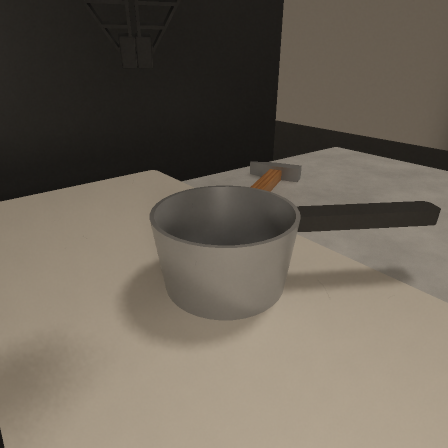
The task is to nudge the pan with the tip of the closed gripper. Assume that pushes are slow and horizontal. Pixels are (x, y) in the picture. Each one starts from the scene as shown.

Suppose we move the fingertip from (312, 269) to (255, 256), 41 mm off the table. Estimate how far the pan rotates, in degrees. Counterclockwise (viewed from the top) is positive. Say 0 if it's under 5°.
-16

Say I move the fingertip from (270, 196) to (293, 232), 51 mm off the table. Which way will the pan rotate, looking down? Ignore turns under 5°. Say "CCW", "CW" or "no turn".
CW
